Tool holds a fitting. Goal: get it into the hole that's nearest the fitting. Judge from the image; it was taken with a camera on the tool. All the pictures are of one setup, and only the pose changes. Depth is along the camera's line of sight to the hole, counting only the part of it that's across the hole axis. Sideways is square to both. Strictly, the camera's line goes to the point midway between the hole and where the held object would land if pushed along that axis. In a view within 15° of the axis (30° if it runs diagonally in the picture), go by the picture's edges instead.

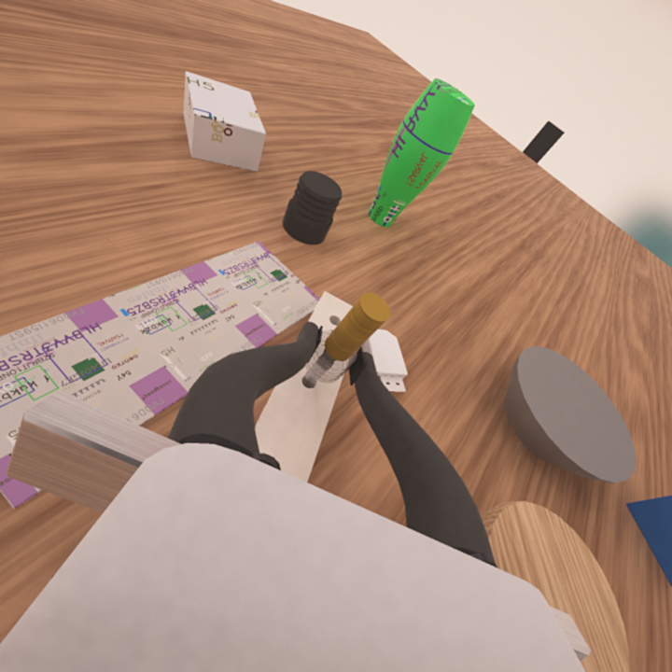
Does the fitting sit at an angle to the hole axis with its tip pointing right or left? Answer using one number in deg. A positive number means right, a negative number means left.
-4
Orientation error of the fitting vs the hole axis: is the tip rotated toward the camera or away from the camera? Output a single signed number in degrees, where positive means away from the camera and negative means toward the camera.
0
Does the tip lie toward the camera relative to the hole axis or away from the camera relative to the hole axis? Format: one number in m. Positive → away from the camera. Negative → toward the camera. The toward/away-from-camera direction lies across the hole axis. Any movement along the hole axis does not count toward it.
0.001
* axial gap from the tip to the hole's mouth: 0.002 m

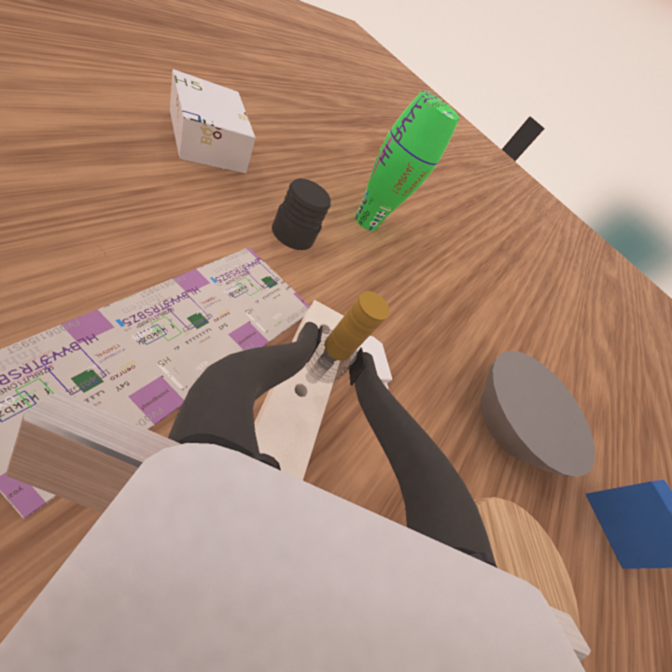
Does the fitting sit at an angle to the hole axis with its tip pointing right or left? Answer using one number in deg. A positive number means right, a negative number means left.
0
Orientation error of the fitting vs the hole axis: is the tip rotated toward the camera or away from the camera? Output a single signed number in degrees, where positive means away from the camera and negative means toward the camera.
0
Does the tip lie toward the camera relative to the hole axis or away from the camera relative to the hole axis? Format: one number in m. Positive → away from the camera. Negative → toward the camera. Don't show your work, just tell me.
0.000
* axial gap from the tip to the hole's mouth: 0.013 m

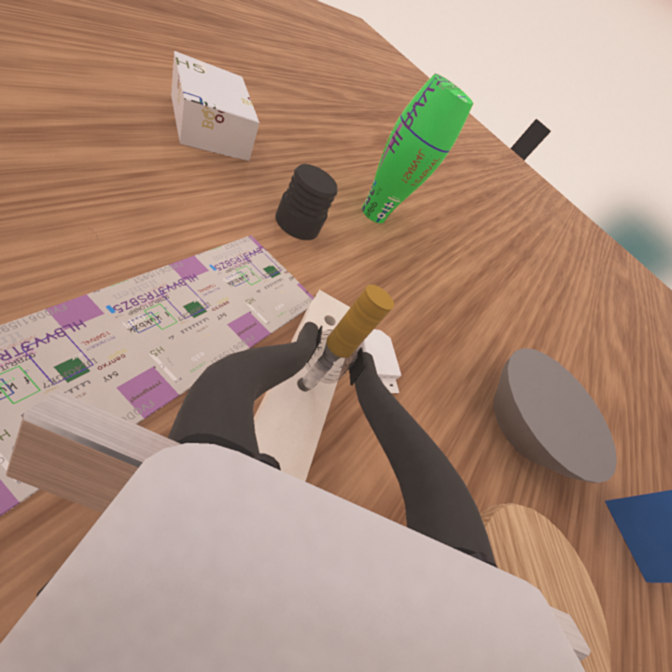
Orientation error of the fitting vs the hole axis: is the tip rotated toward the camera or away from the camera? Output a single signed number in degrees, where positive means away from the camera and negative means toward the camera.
-9
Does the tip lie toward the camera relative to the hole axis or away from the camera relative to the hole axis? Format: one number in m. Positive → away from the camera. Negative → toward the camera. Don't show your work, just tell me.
0.001
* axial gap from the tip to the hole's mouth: 0.002 m

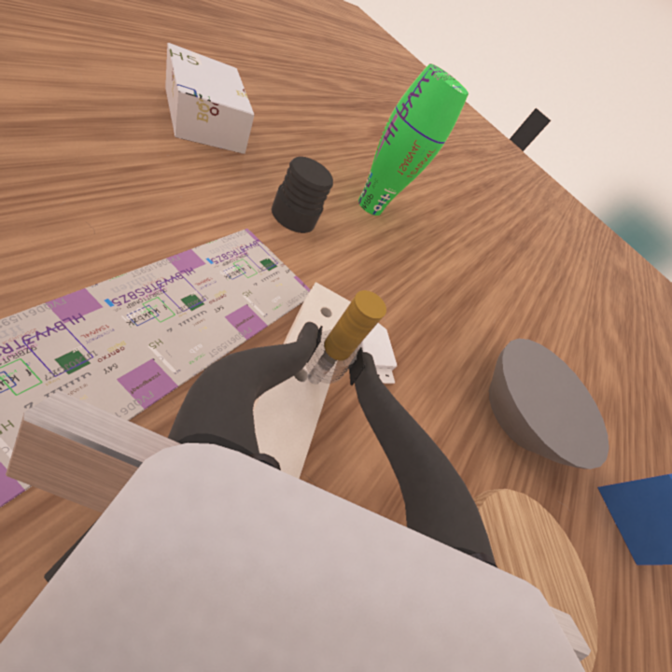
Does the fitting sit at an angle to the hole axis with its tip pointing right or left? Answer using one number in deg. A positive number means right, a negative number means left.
2
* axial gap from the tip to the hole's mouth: 0.002 m

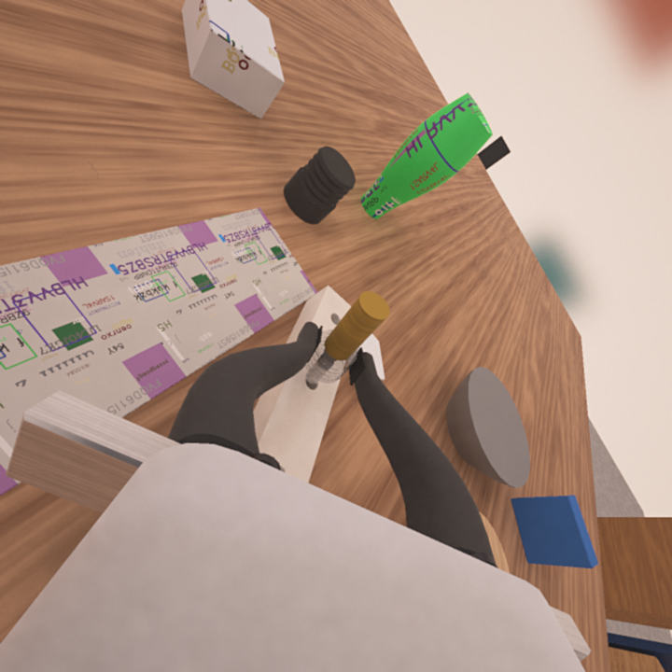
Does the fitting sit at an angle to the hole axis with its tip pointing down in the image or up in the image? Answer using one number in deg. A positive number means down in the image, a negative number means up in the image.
14
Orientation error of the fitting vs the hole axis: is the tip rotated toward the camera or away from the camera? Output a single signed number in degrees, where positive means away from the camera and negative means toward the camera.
10
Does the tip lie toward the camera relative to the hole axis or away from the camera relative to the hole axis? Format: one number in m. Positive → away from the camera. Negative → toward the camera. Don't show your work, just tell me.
-0.001
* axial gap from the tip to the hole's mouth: 0.002 m

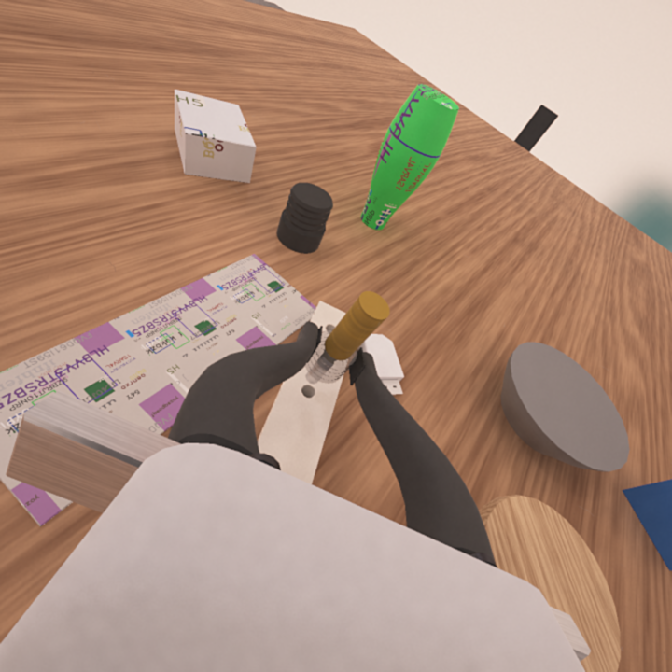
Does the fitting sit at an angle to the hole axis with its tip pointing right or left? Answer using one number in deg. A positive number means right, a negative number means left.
-5
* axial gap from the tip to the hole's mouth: 0.011 m

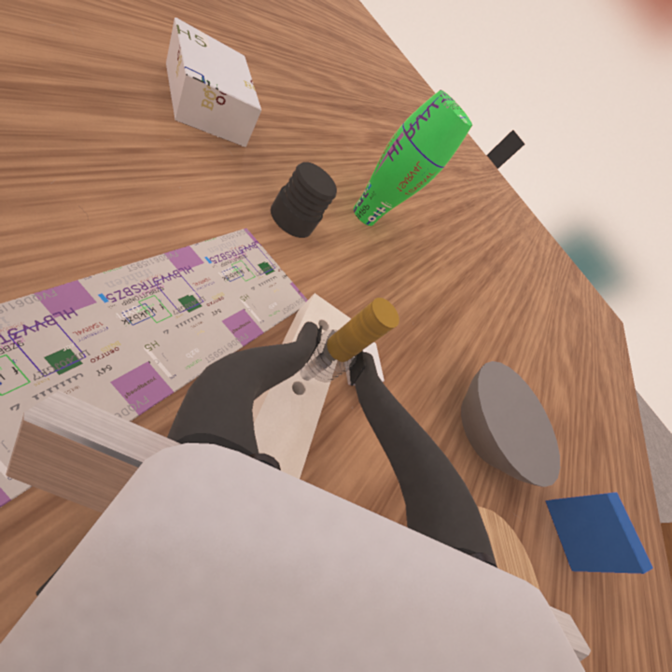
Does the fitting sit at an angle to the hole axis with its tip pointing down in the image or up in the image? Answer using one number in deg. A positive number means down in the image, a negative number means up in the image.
0
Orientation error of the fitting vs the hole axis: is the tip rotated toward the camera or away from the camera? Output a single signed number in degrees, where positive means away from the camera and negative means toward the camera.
0
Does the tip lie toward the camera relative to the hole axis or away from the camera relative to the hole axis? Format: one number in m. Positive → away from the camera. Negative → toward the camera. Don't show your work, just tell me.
0.002
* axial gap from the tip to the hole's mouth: 0.007 m

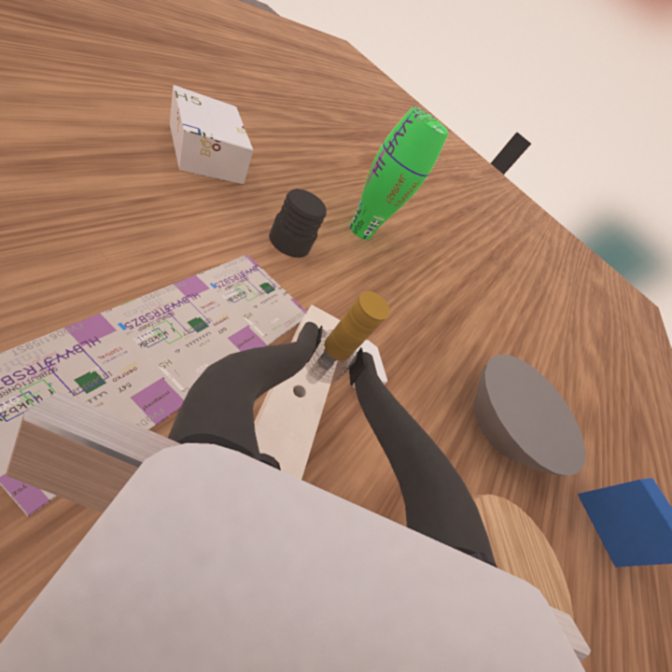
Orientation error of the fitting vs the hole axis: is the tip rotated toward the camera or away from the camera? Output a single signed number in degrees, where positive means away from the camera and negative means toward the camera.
2
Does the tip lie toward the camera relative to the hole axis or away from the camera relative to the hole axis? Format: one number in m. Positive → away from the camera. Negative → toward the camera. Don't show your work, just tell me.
-0.002
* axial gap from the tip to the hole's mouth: 0.017 m
